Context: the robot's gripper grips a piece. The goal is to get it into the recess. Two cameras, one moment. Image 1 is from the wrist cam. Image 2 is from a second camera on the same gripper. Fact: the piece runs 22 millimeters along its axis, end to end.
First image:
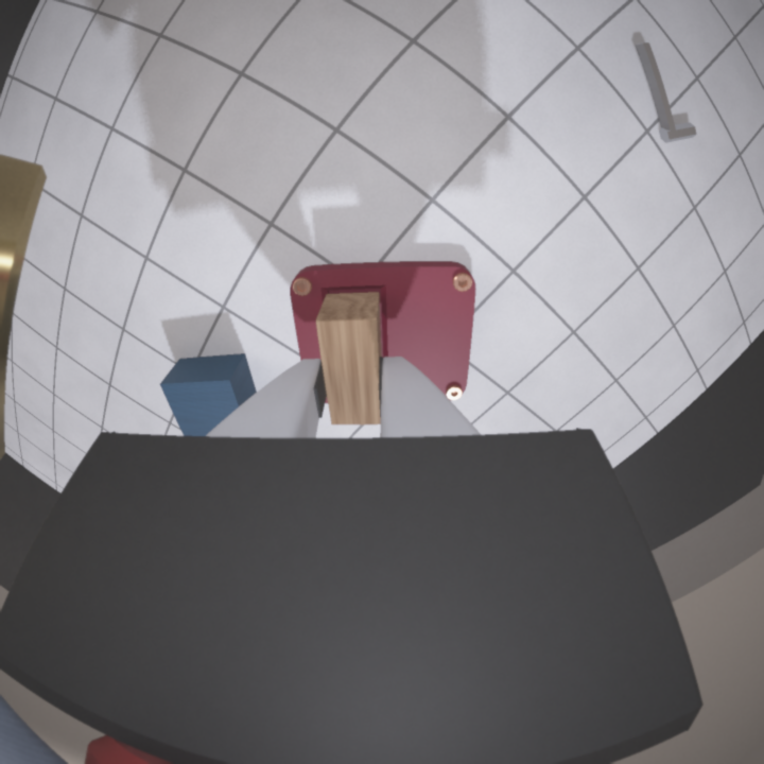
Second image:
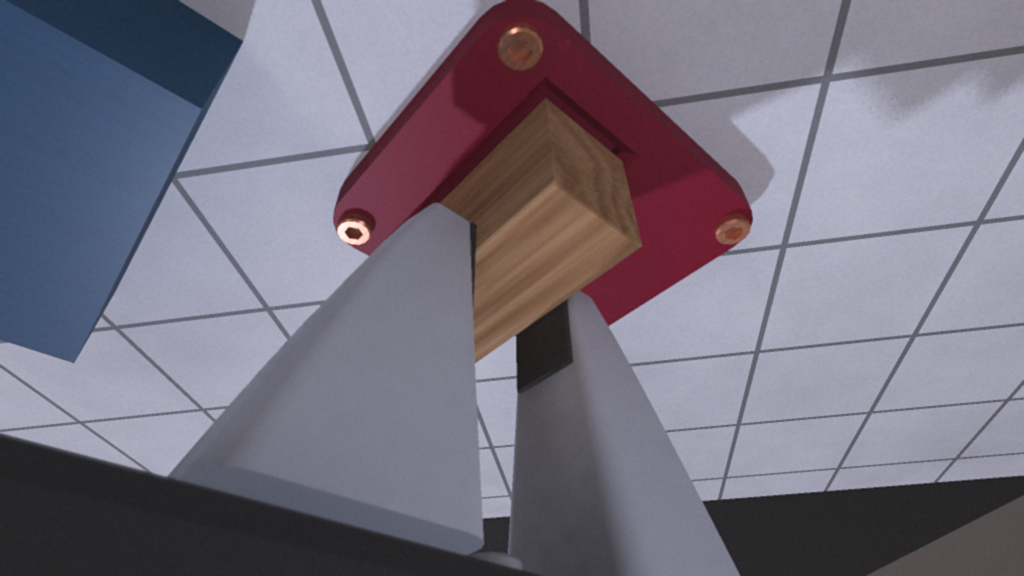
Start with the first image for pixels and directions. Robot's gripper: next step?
It's lined up and straight, so guide it straight in.
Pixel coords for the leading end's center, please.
[356, 344]
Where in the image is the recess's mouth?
[357, 343]
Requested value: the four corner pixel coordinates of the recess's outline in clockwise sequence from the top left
[326, 292], [380, 290], [384, 388], [338, 389]
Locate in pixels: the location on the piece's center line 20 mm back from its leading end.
[352, 373]
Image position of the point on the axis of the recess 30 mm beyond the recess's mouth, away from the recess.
[350, 389]
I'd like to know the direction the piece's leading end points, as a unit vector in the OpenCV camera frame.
[0.01, -0.58, 0.81]
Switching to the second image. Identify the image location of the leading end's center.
[503, 204]
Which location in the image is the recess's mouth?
[503, 201]
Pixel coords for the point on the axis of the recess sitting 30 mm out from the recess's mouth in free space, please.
[505, 323]
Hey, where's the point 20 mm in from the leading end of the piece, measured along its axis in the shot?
[503, 281]
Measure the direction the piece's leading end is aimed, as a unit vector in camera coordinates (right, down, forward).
[-0.01, -0.74, 0.67]
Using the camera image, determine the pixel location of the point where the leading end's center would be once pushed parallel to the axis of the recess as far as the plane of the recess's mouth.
[503, 200]
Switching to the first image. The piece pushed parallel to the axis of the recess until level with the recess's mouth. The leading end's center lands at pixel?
[356, 343]
